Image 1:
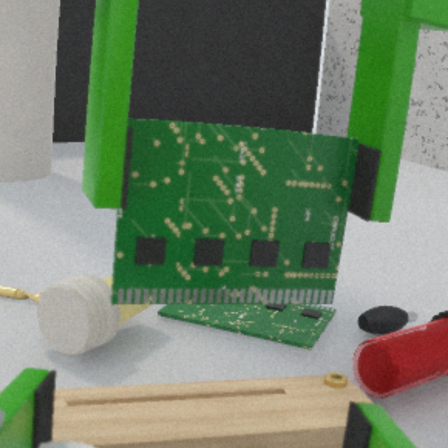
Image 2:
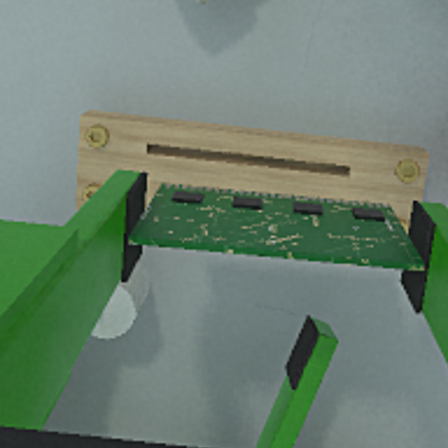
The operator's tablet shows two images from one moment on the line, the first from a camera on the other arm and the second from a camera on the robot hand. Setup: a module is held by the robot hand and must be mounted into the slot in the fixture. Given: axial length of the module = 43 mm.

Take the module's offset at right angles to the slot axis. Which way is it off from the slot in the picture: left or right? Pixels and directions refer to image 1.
Right
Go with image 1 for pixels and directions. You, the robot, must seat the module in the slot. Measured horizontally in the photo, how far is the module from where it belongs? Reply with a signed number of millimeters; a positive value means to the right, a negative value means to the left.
+9.2 mm
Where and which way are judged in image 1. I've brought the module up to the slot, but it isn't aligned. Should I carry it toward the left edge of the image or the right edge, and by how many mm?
The left edge, 9.2 mm
